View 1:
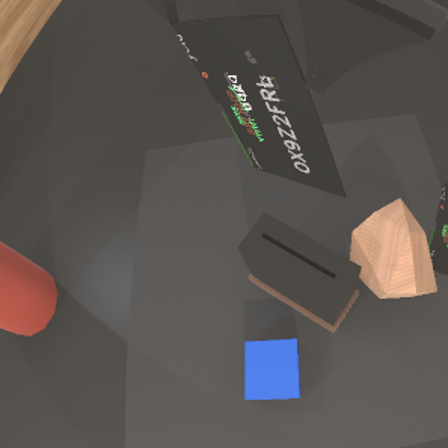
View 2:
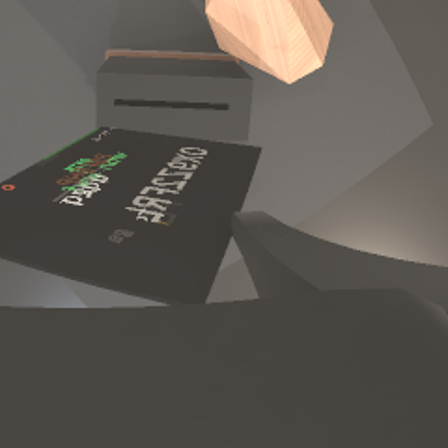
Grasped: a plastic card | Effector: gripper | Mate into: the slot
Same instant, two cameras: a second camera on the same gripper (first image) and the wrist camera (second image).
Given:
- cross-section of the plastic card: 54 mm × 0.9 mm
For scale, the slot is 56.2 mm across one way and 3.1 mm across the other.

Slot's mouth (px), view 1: (297, 255)
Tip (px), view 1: (296, 181)
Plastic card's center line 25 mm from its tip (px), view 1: (278, 143)
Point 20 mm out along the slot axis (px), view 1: (295, 243)
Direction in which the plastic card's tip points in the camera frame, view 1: [0.40, 0.62, 0.67]
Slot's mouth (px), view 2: (171, 104)
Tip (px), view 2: (178, 137)
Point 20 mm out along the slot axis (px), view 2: (172, 115)
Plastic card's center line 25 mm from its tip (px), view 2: (154, 160)
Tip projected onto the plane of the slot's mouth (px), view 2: (173, 88)
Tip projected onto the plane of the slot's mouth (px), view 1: (305, 245)
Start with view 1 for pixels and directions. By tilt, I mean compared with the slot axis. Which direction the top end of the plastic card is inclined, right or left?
It is inclined to the left.
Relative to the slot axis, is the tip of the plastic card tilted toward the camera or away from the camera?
Toward
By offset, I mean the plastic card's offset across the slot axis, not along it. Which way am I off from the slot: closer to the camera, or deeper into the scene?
Deeper into the scene.
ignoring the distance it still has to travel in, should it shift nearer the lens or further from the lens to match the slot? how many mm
nearer the lens, 5.7 mm
